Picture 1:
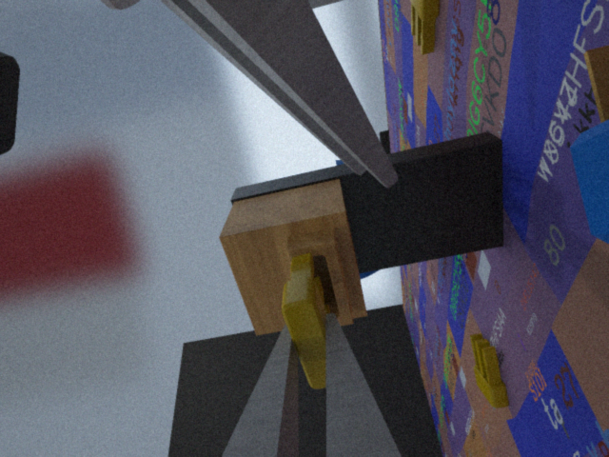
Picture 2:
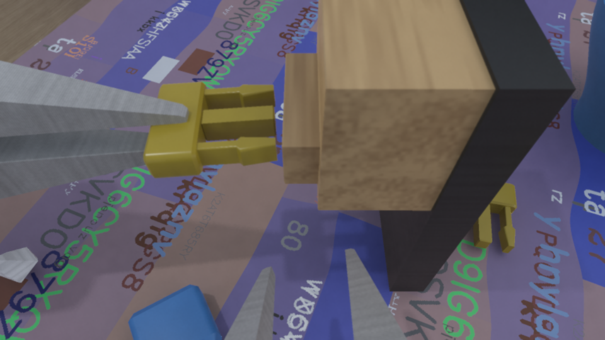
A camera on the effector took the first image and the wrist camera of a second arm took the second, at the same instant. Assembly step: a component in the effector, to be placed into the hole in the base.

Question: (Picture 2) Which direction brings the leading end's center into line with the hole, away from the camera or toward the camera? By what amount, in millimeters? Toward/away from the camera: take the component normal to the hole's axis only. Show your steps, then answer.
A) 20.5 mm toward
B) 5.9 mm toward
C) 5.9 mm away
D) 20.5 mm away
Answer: Picture 2: leading end at (275, 121), hole at (284, 116)
Picture 1: leading end at (311, 284), hole at (321, 289)
Let g be the gap along the axis, d the offset away from picture 2's camera, and s the offset downward in picture 2
s ≈ 1.6 mm
In picture 2 it looks 3.1 mm out along the axis: 1.0 g - 0.04 d = 3.1
In picture 1 it looks -4.1 mm across the axis (right is positive): 0.84 d + 0.54 s = -4.1
Solving: g = 2.9 mm, d = -5.9 mm
=> C

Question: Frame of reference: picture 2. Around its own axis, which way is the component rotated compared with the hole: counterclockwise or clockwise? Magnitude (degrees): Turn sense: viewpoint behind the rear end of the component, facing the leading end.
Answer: Counterclockwise, 3 deg

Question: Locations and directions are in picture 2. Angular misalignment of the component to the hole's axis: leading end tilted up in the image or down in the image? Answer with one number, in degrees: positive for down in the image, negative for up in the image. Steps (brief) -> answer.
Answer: Leading end at (275, 121)
30 mm back along its center line: (182, 127)
If it were straight, that would be at (182, 120)
The difference has a component of 6.4 px down in the image
At about 3.11 px/mm, that's 6.4 / 3.11 = 2.1 mm
Its rear end leans asin(2.1 / 30) = 4° that way, so its leading end points up in the image
=> -4

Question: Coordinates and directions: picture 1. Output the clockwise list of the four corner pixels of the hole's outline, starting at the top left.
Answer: (301, 258), (324, 254), (340, 317), (319, 321)

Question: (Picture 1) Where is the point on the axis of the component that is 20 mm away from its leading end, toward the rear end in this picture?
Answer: (312, 314)

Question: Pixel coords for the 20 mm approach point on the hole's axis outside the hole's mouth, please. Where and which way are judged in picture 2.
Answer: (225, 116)

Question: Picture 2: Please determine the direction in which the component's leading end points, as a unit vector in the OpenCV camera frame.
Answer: [1.00, -0.07, 0.02]

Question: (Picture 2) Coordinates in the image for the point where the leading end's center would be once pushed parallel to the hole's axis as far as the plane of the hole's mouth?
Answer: (284, 121)

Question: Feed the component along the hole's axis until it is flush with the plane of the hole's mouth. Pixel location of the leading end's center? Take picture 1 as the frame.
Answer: (311, 280)

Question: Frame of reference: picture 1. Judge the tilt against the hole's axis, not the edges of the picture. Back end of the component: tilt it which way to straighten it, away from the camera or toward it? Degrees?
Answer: Away from the camera, 4°

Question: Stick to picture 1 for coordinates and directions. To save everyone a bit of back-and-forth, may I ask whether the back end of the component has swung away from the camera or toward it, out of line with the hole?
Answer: Toward
